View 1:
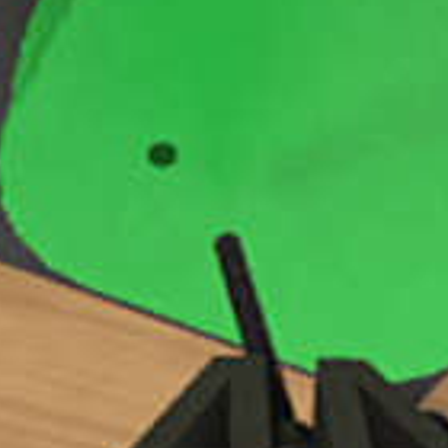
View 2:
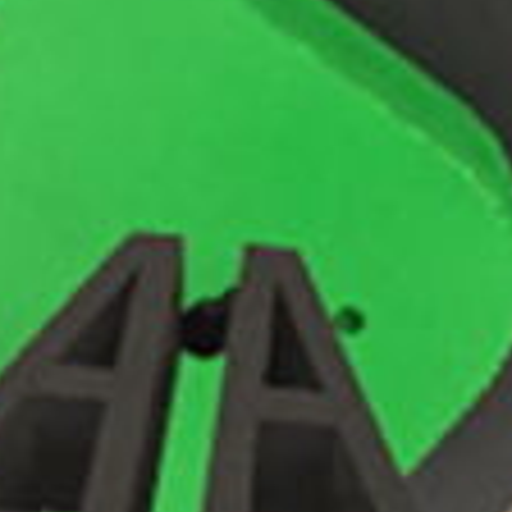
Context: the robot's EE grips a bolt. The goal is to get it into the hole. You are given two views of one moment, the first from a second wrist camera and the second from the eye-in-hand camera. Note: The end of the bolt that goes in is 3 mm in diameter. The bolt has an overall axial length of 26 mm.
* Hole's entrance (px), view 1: [162, 155]
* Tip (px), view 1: [226, 241]
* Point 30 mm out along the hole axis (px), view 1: [169, 373]
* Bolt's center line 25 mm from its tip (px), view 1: [288, 446]
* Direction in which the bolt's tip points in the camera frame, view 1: [-0.22, -0.82, 0.53]
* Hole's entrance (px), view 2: [349, 320]
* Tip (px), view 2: [289, 260]
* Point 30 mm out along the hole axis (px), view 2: [317, 466]
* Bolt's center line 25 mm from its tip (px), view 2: [205, 329]
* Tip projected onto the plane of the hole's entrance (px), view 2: [296, 242]
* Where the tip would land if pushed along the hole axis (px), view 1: [223, 211]

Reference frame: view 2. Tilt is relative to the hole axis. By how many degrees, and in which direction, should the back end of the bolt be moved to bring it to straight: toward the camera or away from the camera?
5°, away from the camera

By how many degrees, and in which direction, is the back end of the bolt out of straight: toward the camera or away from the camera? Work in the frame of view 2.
5°, toward the camera

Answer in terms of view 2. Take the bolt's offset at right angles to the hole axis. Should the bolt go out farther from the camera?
Yes

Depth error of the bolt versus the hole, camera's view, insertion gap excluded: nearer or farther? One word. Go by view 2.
nearer

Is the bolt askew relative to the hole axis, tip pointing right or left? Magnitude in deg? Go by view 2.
Right, 10 degrees

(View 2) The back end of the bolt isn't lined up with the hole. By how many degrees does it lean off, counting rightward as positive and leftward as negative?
-10°

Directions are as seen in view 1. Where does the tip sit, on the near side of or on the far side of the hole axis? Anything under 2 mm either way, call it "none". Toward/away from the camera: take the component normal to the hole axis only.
Far side

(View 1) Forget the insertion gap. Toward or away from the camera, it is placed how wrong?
Too far away from the camera
